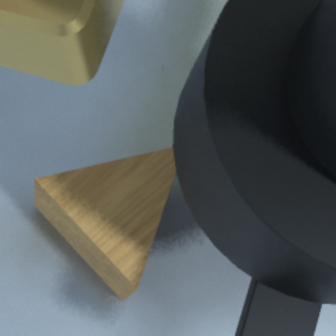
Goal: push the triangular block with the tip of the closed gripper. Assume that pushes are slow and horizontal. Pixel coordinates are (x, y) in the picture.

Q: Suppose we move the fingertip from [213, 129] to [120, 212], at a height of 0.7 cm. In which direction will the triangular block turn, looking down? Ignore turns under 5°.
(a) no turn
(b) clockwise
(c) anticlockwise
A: a
